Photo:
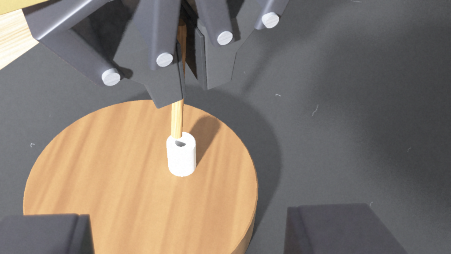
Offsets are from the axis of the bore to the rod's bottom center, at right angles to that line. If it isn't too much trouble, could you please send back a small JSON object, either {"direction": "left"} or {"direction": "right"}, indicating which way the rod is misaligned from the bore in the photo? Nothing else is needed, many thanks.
{"direction": "left"}
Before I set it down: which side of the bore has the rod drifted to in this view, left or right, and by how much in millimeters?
Left, 1.4 millimeters
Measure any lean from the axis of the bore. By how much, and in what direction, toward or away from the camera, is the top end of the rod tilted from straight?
5.3° away from the camera
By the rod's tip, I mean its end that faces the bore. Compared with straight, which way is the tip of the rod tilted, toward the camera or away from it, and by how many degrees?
Toward the camera, 5.3°
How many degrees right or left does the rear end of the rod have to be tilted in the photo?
4.0° left.
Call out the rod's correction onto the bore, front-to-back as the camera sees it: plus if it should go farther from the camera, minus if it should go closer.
+1.6 mm
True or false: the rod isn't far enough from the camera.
True
